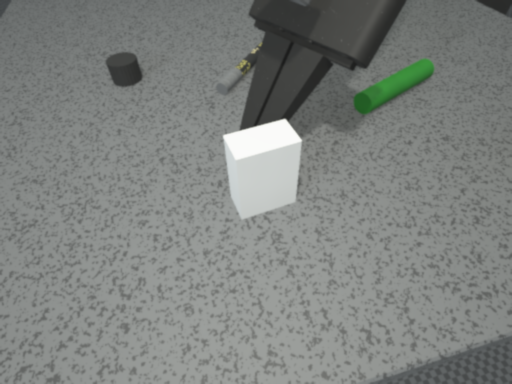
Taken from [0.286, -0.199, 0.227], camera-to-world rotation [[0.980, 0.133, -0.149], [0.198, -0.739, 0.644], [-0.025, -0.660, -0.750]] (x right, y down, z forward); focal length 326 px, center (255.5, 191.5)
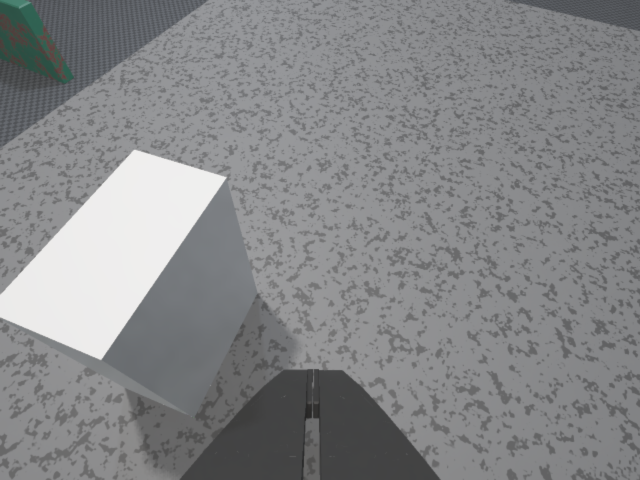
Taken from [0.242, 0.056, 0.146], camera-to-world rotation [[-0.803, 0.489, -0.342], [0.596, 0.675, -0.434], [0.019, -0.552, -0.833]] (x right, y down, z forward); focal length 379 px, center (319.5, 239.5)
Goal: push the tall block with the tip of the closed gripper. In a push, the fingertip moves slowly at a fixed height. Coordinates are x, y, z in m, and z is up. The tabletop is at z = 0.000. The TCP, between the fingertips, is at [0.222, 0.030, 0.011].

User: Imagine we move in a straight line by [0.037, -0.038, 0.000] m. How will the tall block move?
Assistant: It slides, and turns clockwise by about 45° (seen from above).

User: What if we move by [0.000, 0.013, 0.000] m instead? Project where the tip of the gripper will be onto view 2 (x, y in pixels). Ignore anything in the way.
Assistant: [336, 408]

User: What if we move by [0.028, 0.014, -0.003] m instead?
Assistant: [267, 471]

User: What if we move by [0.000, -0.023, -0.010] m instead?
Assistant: [279, 333]

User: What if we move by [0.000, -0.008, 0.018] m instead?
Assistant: [297, 338]

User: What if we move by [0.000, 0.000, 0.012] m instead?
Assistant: [313, 365]
